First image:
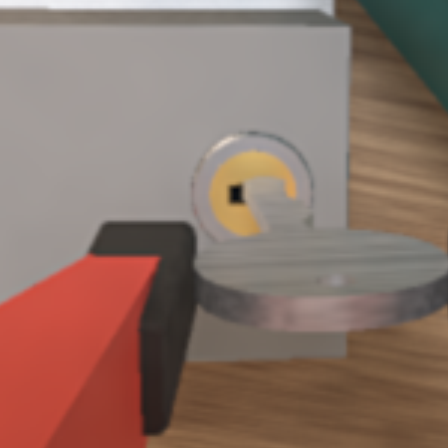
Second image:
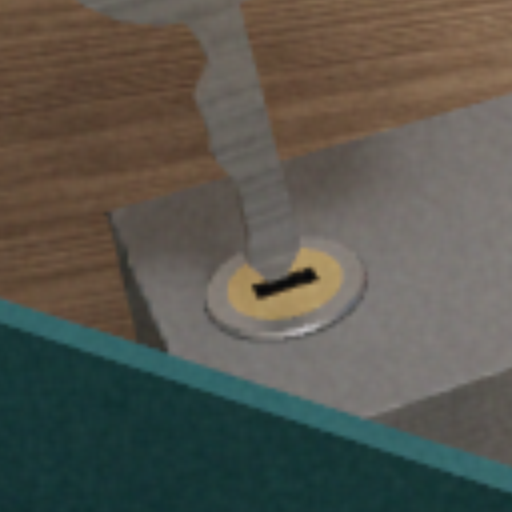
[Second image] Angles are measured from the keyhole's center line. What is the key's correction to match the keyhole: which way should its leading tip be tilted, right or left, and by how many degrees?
Left, 3 degrees
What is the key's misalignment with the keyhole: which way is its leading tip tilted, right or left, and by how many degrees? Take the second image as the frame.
Right, 3 degrees
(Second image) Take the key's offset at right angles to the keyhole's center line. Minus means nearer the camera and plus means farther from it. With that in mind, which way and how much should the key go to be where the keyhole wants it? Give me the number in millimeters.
+2.2 mm
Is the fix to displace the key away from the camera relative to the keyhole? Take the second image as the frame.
Yes
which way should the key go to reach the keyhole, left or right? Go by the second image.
right
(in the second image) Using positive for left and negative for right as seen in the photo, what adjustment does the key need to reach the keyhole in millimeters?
-0.9 mm
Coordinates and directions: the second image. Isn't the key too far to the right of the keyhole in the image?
No
